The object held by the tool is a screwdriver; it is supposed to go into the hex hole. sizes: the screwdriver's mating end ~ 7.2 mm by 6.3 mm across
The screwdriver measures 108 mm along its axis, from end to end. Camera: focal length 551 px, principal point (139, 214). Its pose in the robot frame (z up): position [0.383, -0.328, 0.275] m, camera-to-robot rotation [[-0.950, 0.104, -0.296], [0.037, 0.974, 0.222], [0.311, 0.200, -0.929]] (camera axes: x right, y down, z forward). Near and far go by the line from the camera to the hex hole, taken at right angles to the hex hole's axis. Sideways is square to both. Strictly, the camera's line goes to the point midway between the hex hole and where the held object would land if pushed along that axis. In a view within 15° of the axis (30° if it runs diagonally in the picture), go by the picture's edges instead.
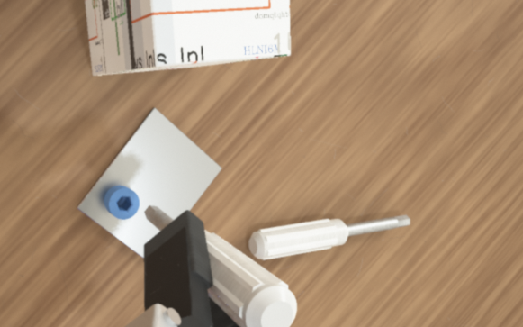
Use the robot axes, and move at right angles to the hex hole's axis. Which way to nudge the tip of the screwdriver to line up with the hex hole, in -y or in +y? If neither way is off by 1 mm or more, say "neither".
+y

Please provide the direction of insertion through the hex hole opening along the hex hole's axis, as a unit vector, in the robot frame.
[0.00, 0.00, -1.00]

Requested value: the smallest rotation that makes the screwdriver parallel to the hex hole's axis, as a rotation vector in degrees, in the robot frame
[4, -1, 0]

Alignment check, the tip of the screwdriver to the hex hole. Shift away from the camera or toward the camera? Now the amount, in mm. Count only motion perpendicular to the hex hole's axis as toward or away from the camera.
toward, 1 mm

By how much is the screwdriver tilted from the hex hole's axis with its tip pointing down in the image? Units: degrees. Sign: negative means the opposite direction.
-4

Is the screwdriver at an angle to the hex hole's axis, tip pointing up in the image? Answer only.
yes

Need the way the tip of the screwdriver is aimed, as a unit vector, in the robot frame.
[-0.02, -0.07, -1.00]
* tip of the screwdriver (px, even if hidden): (151, 212)
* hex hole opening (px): (124, 204)
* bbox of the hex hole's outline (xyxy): [117, 196, 131, 211]
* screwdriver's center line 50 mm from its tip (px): (194, 248)
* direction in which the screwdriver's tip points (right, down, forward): [-0.29, -0.26, 0.92]
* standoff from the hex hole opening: 34 mm
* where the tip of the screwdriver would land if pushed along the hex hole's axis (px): (128, 198)
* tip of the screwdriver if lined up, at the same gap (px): (146, 218)
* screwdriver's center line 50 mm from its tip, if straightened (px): (196, 239)
